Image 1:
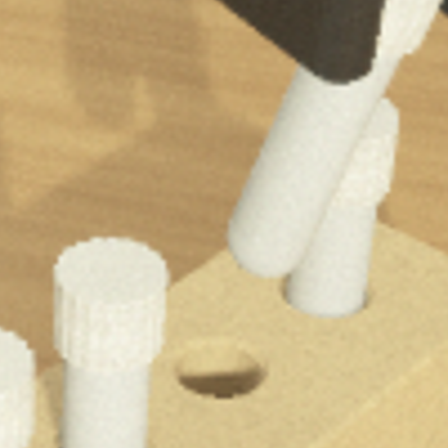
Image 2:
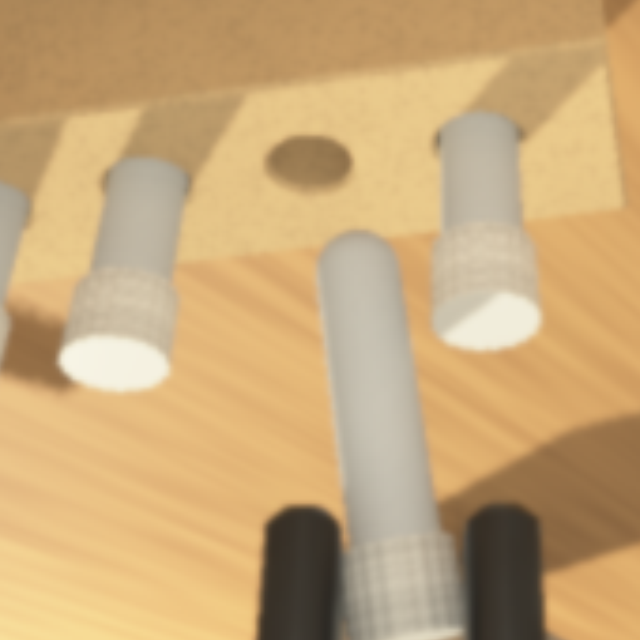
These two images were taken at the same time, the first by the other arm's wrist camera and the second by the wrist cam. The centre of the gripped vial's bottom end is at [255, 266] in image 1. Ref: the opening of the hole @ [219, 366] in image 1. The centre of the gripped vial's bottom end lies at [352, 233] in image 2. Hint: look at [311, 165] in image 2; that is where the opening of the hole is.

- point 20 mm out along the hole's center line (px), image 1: [233, 208]
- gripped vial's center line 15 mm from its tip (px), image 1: [306, 155]
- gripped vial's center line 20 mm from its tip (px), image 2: [379, 423]
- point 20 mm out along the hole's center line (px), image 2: [299, 323]
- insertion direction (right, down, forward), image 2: [-0.03, -0.75, 0.66]
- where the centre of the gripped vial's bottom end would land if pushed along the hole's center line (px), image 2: [356, 158]
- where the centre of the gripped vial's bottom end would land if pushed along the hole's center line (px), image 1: [247, 343]
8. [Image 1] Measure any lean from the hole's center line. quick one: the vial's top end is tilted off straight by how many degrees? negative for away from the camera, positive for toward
+3°
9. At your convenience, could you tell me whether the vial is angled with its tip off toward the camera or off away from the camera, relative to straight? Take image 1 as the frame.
Away
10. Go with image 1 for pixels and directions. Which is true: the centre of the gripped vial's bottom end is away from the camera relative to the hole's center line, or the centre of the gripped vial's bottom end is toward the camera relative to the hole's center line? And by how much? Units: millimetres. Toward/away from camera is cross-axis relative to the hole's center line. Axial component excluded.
away, 4.4 mm
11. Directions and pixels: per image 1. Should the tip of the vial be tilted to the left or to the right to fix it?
The tip should be tilted to the right.
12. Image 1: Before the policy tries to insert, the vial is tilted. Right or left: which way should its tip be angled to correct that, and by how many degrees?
Right, 15 degrees
